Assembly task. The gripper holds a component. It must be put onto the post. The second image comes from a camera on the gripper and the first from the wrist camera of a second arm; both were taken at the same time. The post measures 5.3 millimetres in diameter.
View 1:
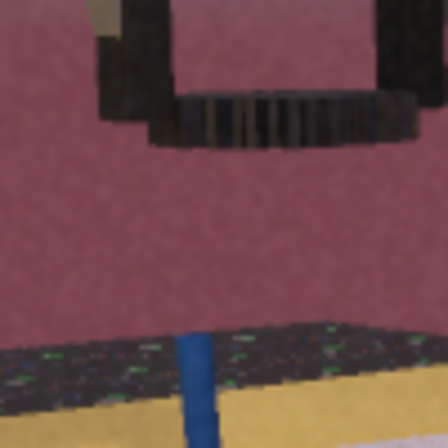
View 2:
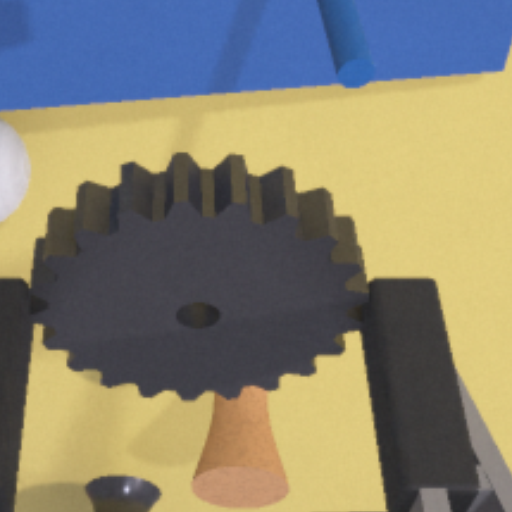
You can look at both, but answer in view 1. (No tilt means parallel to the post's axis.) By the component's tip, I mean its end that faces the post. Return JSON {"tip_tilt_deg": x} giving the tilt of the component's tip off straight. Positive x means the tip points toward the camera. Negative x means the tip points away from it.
{"tip_tilt_deg": 2}

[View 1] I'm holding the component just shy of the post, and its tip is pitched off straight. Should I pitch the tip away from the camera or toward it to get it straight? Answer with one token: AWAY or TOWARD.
AWAY

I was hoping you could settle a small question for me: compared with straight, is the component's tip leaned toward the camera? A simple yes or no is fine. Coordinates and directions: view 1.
Yes

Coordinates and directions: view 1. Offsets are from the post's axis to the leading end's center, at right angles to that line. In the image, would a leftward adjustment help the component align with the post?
Yes

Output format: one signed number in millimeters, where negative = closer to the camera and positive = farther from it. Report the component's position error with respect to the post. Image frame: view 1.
20.2

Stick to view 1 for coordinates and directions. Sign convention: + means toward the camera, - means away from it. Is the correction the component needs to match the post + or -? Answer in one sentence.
The correction is +.

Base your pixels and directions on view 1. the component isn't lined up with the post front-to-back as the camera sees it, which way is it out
back, away from the camera

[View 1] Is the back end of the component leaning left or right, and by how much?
Right, 3°

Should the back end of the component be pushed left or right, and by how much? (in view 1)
Left, 3°
